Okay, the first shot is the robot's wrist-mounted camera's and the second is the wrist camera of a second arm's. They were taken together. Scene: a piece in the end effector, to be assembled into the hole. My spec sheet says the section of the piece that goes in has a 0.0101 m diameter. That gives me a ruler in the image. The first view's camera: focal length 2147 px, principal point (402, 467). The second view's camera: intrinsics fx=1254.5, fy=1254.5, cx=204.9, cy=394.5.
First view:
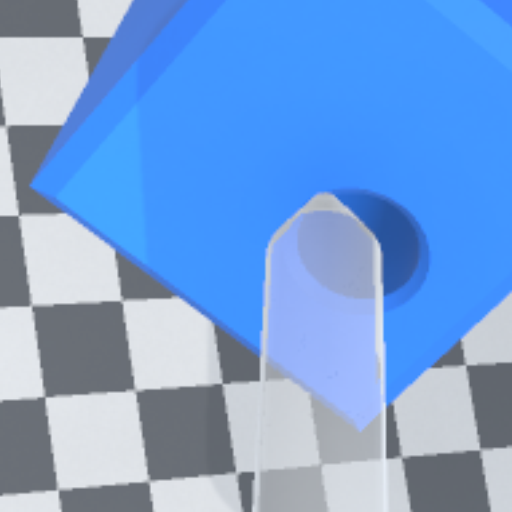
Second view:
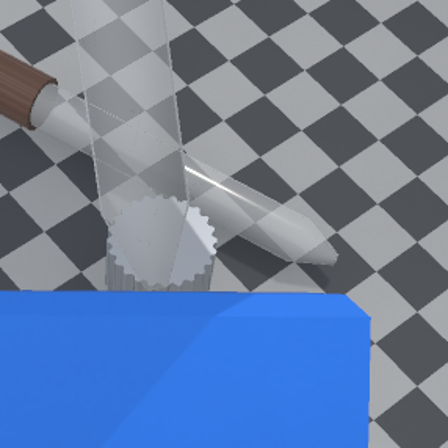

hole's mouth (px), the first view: (356, 252)
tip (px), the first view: (324, 204)
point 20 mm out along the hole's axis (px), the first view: (319, 375)
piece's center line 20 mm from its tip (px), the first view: (322, 331)
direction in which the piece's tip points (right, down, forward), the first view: [-0.02, -0.63, 0.78]
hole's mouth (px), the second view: (110, 291)
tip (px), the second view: (156, 288)
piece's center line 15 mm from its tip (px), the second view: (138, 156)
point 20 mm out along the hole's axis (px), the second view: (110, 116)
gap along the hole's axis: 0.4 mm
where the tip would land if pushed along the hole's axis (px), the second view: (156, 291)
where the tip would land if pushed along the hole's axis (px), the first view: (325, 202)
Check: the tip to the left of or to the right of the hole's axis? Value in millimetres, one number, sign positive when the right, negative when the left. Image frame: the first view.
-4.1
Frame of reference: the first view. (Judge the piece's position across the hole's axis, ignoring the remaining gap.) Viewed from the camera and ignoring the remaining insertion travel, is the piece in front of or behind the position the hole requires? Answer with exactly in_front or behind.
in_front
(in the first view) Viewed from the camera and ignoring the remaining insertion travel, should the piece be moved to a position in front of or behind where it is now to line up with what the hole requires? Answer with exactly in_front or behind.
behind
